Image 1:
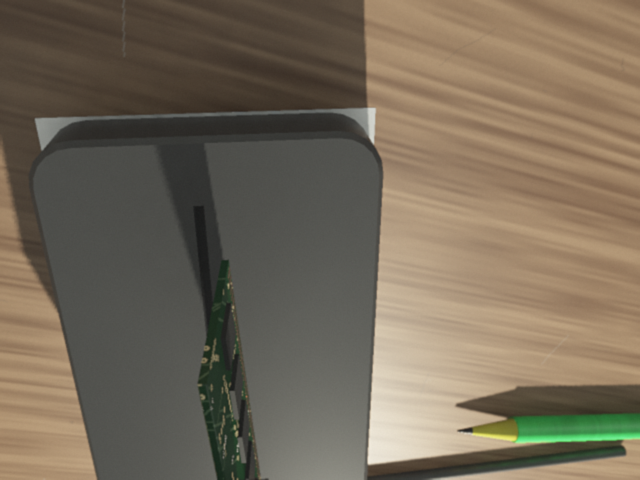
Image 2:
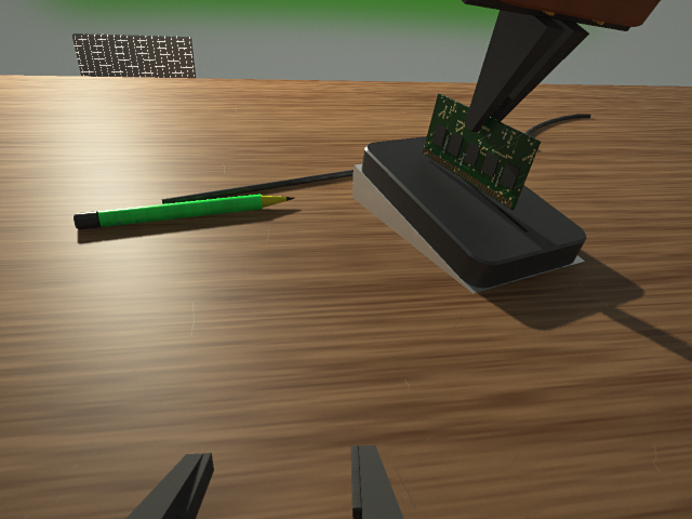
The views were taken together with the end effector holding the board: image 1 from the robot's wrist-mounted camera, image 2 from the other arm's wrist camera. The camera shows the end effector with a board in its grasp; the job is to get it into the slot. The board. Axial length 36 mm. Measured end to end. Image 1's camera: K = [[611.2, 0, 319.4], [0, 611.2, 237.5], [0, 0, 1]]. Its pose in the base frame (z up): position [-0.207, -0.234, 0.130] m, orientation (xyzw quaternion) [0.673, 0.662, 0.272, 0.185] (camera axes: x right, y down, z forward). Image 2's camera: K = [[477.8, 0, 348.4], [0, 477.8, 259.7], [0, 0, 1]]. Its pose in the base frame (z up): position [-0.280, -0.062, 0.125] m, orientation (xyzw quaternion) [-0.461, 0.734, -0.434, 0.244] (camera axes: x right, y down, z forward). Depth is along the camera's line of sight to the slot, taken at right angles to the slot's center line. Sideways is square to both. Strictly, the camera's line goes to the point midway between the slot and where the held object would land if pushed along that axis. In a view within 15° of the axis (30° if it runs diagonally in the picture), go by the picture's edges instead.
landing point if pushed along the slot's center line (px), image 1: (243,371)
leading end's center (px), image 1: (244,385)
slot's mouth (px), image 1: (212,346)
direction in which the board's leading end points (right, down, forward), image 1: [-0.03, -0.54, 0.84]
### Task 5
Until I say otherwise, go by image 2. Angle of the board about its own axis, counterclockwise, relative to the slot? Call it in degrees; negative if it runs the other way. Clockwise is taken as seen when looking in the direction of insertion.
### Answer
3
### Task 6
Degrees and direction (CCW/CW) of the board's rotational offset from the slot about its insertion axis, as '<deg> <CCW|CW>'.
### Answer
3 CCW
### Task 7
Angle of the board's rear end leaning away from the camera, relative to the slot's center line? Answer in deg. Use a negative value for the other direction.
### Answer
8
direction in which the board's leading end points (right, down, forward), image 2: [-0.17, 0.83, 0.53]
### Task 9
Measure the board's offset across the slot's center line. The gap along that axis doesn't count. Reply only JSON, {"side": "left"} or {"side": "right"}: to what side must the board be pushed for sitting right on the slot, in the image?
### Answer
{"side": "right"}
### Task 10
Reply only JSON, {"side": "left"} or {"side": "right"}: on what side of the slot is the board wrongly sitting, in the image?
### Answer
{"side": "left"}
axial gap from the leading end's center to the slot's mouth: 5.0 mm
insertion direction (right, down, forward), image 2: [-0.12, 0.76, 0.63]
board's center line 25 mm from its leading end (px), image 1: (234,472)
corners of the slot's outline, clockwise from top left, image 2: (441,161), (444,161), (527,230), (523,231)
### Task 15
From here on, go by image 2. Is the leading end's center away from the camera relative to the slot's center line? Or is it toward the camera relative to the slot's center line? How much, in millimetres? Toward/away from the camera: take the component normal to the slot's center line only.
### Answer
away, 0.6 mm
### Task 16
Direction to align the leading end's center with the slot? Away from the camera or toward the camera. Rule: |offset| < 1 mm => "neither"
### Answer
neither
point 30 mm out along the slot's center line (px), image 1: (207,437)
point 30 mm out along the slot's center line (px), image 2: (497,143)
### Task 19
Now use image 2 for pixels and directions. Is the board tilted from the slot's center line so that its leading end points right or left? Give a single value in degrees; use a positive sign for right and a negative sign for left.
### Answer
0
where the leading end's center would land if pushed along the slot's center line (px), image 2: (461,186)
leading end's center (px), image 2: (463,179)
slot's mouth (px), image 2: (480,192)
